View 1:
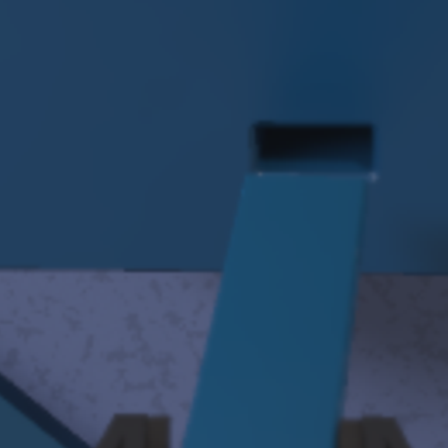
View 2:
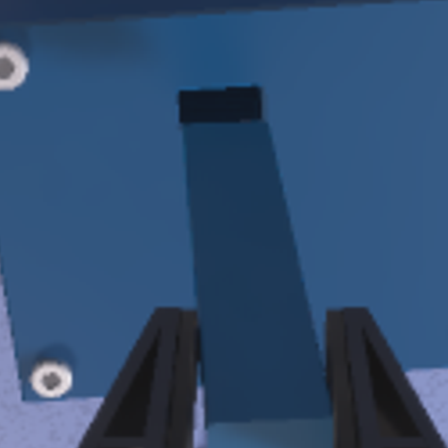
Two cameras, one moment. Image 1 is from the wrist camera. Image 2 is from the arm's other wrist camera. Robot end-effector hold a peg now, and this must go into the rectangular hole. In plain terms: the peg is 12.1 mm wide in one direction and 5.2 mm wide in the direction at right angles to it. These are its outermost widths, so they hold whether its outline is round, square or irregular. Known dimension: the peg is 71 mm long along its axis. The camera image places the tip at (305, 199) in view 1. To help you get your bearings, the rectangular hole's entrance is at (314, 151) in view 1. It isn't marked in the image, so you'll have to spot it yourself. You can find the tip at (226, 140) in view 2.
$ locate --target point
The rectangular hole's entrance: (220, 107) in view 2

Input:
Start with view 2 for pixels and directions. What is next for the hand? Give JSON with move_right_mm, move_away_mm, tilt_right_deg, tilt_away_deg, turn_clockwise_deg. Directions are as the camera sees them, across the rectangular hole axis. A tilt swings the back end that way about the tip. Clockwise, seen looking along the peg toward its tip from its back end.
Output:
{"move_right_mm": 0.0, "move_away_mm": 0.0, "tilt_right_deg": 0, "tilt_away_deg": -1, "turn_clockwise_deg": -2}
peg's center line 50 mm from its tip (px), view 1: (264, 437)
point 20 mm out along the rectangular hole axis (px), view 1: (299, 231)
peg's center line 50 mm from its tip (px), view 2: (254, 328)
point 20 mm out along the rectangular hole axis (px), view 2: (229, 162)
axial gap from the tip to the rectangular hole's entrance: 12.5 mm
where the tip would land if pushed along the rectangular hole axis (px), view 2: (220, 107)
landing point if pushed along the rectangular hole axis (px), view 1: (314, 151)
